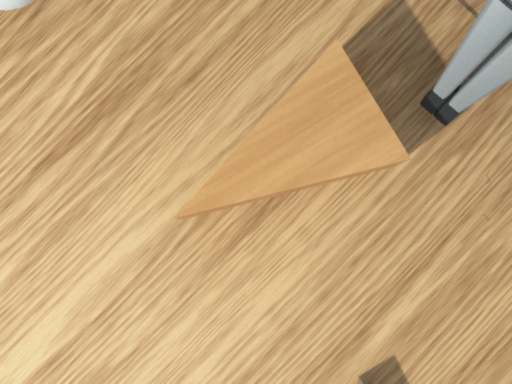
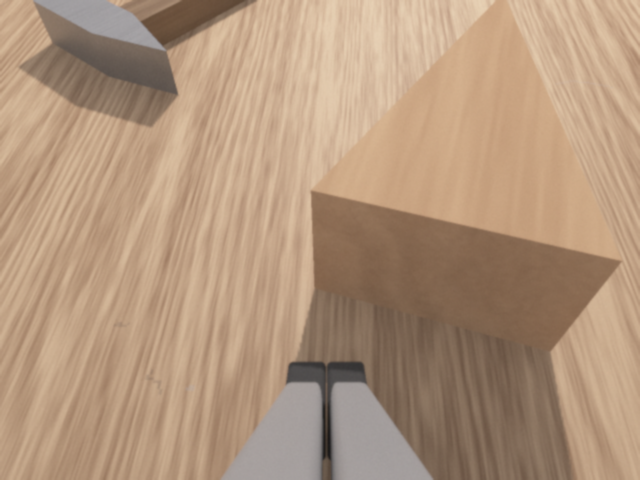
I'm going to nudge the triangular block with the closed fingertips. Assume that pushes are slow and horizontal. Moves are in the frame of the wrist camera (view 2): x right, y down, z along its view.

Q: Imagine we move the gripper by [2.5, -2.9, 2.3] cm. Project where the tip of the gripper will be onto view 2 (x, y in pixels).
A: [411, 262]

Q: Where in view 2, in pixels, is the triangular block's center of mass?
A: [460, 178]

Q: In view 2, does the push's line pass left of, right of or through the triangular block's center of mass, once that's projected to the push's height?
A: Through it

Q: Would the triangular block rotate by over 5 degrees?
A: No.
